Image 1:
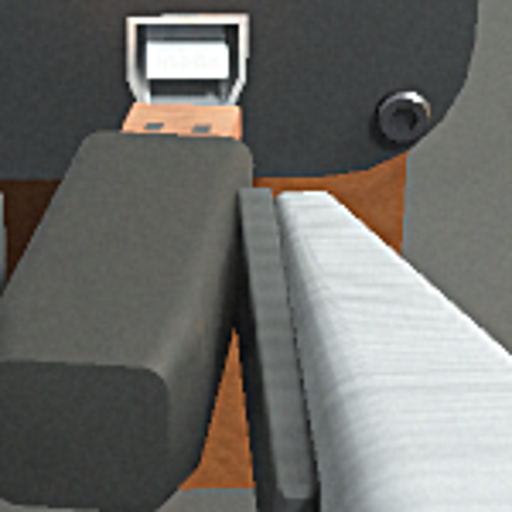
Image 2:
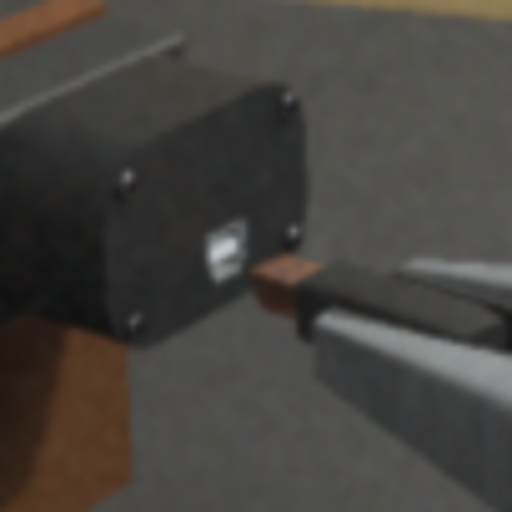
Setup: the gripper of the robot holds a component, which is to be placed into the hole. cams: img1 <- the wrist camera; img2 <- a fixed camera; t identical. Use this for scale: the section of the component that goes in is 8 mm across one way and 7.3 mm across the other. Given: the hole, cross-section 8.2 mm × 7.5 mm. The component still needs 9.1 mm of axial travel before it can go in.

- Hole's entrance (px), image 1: (186, 68)
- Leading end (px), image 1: (187, 149)
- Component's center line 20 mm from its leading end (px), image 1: (150, 246)
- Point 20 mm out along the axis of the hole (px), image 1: (196, 168)
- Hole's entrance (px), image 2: (226, 252)
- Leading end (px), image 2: (269, 282)
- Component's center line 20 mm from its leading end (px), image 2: (354, 311)
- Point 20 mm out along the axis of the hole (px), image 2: (322, 280)
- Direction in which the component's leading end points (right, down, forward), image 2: [-0.64, -0.15, 0.75]
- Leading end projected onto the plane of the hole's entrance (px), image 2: (226, 270)
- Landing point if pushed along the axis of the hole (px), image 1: (183, 105)
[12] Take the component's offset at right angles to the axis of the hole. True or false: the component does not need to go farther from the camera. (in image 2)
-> True
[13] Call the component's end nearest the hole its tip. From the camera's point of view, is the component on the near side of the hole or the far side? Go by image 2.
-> The far side.
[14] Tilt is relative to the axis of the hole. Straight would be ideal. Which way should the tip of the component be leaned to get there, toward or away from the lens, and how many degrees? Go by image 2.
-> Toward the lens, 10°
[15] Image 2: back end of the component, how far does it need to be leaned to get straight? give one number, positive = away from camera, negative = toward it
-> +10°
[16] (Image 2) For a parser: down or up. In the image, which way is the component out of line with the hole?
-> down
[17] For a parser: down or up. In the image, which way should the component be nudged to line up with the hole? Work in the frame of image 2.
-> up
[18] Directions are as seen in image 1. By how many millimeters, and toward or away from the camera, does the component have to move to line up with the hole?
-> 3 mm toward the camera.
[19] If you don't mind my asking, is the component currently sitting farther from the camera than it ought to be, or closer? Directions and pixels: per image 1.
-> farther
